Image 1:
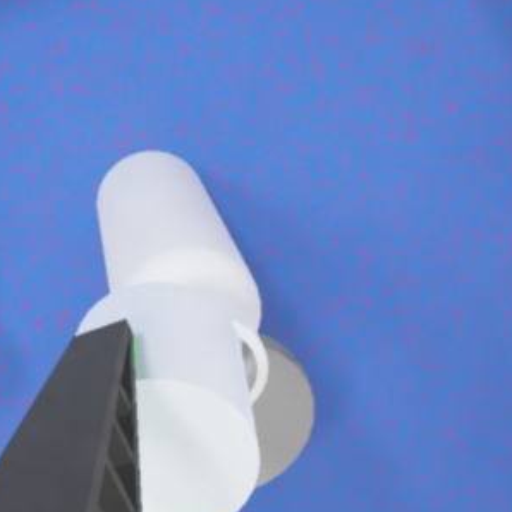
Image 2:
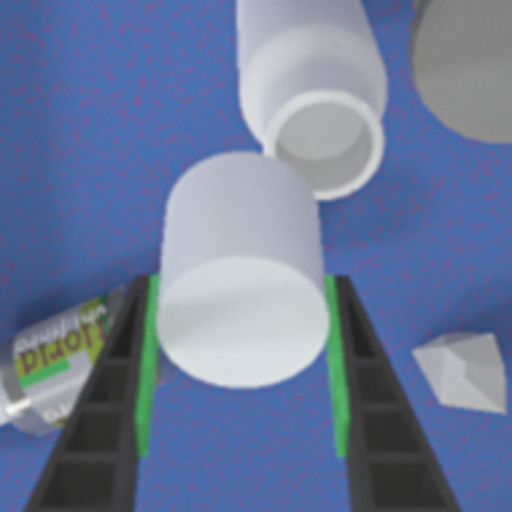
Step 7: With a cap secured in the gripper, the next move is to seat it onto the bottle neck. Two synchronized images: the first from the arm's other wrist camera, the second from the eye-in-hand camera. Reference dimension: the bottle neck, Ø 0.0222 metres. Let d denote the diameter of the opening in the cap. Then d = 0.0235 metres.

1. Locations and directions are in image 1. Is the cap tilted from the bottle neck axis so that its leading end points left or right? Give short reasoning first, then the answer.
Leading end at (156, 357)
20 mm back along its center line: (157, 427)
If it were straight, that would be at (172, 424)
The difference has a component of 15.5 px left
At about 7.22 px/mm, that's 15.5 / 7.22 = 2.1 mm
Its back end leans asin(2.1 / 20) = 6° that way, so its leading end points right
Answer: right

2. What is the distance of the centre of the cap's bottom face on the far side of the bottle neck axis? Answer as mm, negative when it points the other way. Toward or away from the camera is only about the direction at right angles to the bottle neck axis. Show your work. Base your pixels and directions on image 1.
Image 1: leading end at (156, 357), bottle neck at (208, 374)
Image 2: leading end at (242, 216), bottle neck at (324, 147)
Let g be the gap along the axis, d the offset away from image 1's camera, and s the offset to the right in image 1
s ≈ -7.5 mm
In image 1 it looks -5.2 mm out along the axis: 0.51 g + 0.86 d + 0.04 s = -5.2
In image 2 it looks -16.2 mm across the axis (right is positive): 0.95 d + 0.31 s = -16.2
Solving: g = 15.0 mm, d = -14.6 mm
Answer: -14.6

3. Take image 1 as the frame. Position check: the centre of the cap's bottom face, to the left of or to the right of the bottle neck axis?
left
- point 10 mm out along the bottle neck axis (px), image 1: (217, 402)
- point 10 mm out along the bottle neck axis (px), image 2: (328, 171)
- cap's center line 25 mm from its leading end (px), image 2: (242, 307)
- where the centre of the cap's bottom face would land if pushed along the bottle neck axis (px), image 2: (241, 176)
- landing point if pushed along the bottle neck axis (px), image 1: (147, 316)
